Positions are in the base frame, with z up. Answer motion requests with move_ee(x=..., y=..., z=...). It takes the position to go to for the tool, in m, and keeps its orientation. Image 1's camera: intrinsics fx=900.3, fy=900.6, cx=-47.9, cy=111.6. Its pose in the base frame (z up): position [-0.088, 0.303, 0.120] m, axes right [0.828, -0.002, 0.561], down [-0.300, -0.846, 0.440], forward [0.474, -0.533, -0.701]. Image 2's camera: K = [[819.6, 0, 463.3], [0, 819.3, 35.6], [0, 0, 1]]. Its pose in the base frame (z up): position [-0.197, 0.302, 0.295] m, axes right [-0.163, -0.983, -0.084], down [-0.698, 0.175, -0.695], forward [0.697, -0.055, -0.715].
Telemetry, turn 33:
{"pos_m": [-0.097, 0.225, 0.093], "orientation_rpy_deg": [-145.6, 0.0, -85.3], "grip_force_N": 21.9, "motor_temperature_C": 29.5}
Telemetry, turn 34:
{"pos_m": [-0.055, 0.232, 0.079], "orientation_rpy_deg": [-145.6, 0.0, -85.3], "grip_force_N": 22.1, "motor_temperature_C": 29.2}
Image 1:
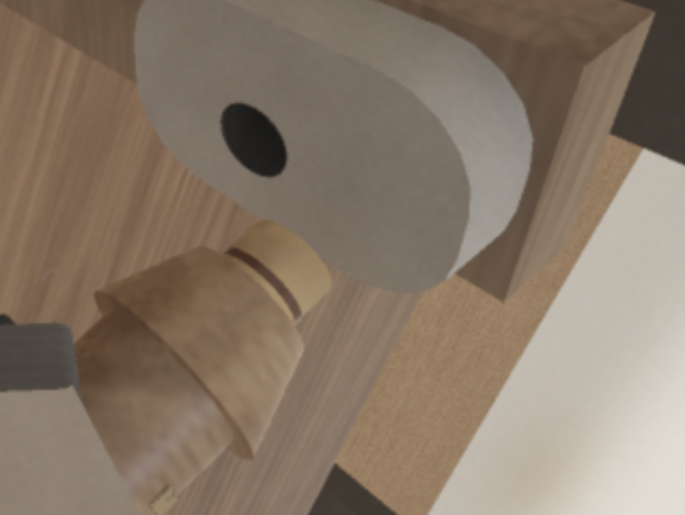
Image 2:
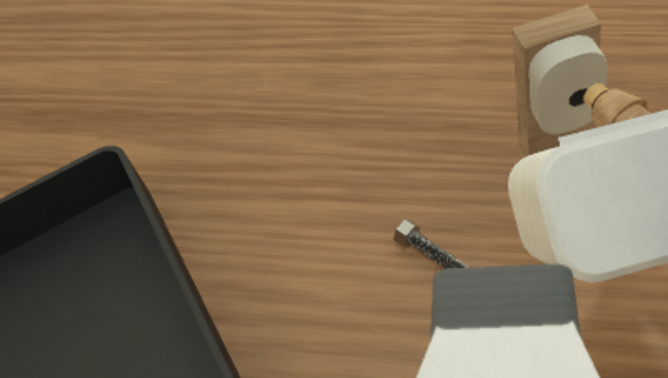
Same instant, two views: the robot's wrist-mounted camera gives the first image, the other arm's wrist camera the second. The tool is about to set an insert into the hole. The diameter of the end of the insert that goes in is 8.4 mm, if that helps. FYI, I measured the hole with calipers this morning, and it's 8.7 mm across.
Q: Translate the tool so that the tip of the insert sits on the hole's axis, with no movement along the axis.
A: move_ee(x=-0.055, y=0.232, z=0.066)

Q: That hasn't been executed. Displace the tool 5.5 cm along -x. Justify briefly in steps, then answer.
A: Now at [-0.055, 0.232, 0.079]
Move by [-0.055, 0.000, 0.000]
x: -0.055 - 0.055 = -0.110
y: 0.232 + 0.000 = 0.232
z: 0.079 + 0.000 = 0.079
Answer: move_ee(x=-0.110, y=0.232, z=0.079)

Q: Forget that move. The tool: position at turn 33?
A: [-0.097, 0.225, 0.093]
